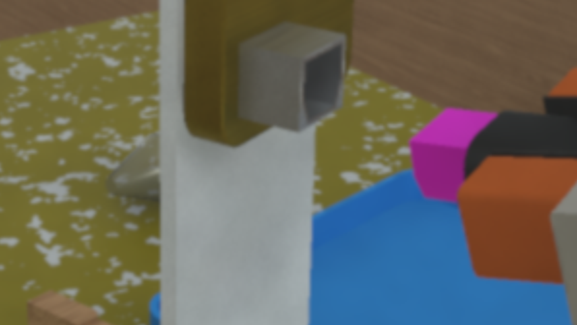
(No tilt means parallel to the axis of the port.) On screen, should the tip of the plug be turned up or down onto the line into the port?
up

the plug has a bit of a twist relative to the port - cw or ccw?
ccw

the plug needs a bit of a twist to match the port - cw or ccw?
cw

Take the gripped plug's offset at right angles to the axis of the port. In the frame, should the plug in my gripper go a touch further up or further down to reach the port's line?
up

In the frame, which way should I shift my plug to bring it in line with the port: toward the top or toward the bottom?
top

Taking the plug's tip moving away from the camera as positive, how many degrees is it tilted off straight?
7°

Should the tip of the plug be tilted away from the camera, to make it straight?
No

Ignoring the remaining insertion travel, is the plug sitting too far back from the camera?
No.

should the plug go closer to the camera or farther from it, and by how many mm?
farther from the camera, 7 mm
